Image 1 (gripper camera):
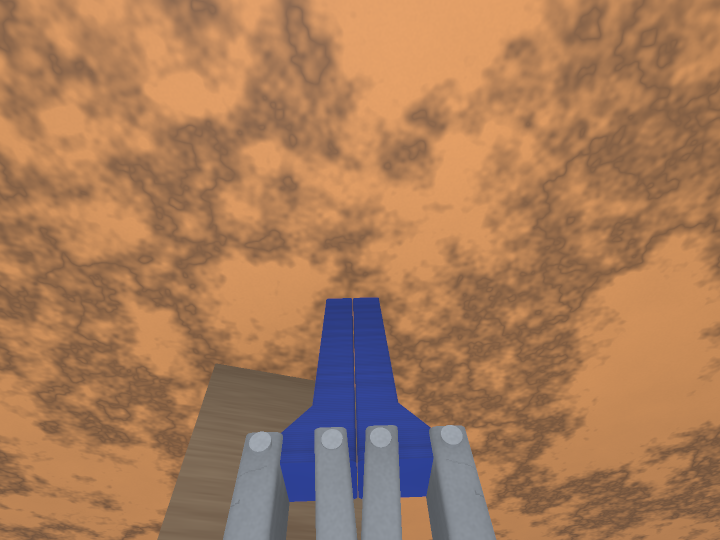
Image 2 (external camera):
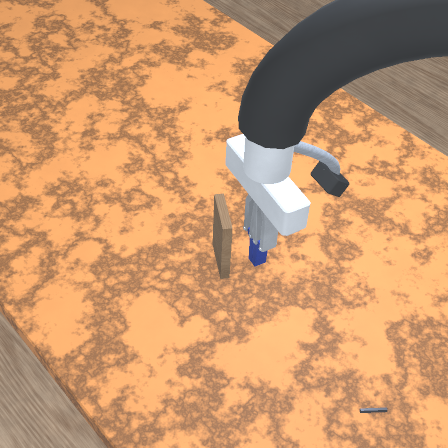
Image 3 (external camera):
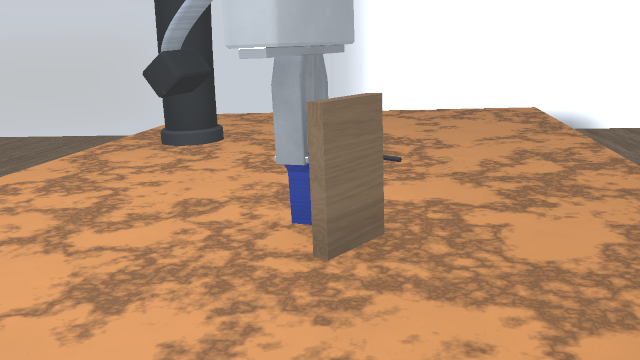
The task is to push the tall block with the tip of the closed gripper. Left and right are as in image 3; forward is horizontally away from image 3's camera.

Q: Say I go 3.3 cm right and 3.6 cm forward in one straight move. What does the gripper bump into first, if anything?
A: Nothing
